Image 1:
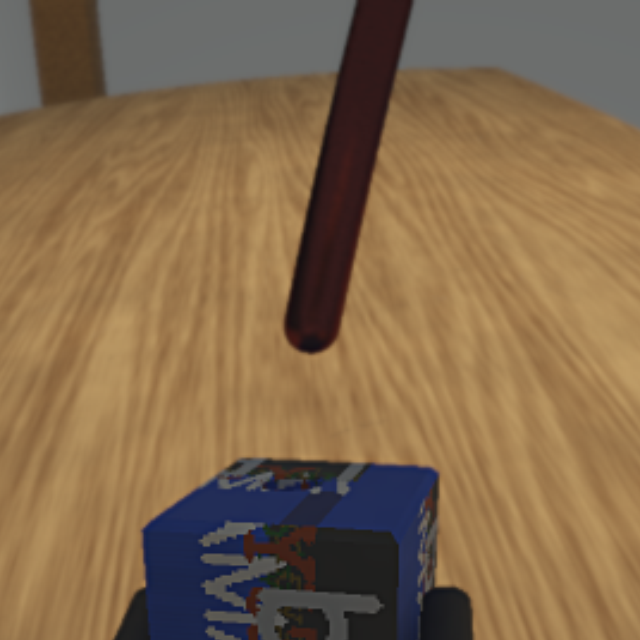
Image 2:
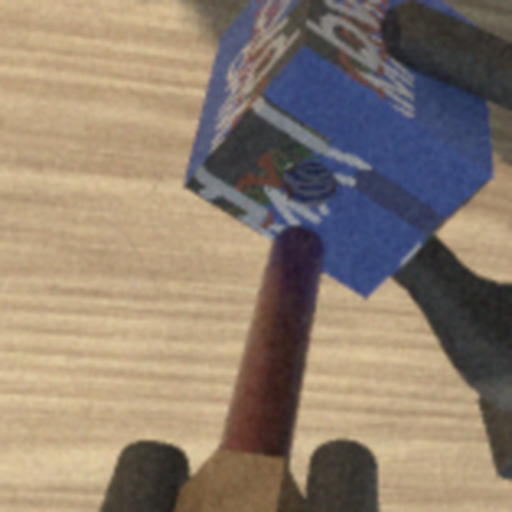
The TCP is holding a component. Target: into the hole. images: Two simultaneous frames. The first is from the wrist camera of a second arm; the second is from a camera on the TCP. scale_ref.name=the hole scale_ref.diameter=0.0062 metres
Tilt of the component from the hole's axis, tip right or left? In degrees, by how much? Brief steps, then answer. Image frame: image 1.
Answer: Tip at (306, 353)
30 mm back along its center line: (369, 64)
If it were straight, that would be at (311, 50)
The difference has a component of 59.9 px right
At about 10.44 px/mm, that's 59.9 / 10.44 = 5.7 mm
Its tail end leans asin(5.7 / 30) = 11° that way, so its tip points left
So: left, 11 degrees
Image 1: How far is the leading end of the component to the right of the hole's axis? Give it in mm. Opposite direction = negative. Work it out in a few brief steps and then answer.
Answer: Tip at (306, 353), hole at (290, 482)
Gap along the axis ≈ 12.8 mm
Pushed straight in, it lands at (306, 479)
Its miss has a component of 16.1 px right
Scale that way ≈ 9.95 px/mm
Offset = 16.1 / 9.95 = 1.6 mm
So: 1.6
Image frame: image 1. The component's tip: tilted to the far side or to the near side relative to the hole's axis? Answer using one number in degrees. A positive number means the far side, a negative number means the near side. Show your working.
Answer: If it were straight, the component would be seen about 84° from end-on
It's seen about 90° from end-on
Its tail end leans 90 - 84 = 6° to the far side, so its tip points to the near side
So: -6
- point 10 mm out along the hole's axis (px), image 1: (289, 382)
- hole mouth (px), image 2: (309, 186)
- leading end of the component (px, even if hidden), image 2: (299, 241)
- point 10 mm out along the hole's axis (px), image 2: (303, 239)
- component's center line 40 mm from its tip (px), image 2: (254, 455)
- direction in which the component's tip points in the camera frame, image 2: [0.04, -0.59, 0.81]
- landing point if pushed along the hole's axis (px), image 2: (307, 173)
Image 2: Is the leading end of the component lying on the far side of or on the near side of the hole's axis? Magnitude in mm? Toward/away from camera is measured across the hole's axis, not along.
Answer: near side, 1.8 mm
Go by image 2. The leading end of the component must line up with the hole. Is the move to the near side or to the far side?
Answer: far side
